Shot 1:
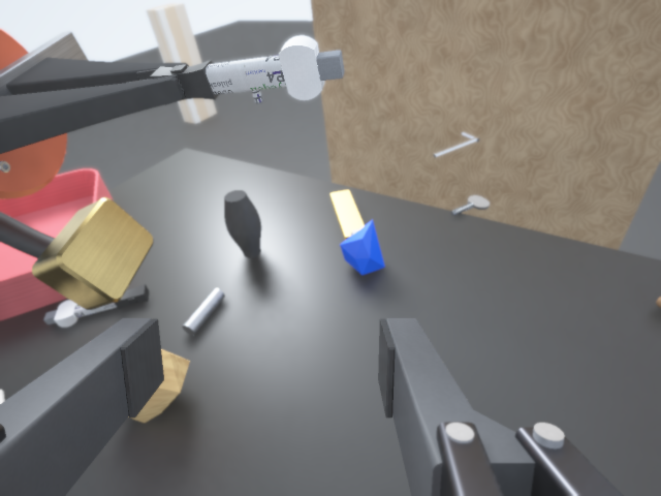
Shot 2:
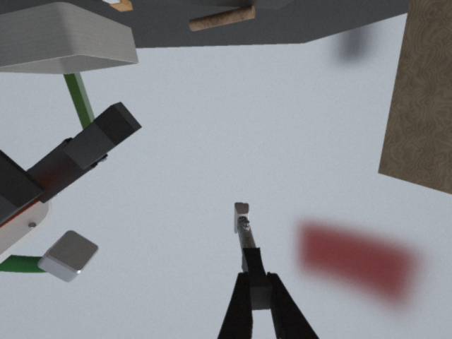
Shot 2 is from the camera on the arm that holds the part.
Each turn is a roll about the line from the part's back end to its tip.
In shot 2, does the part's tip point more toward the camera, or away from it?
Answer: away
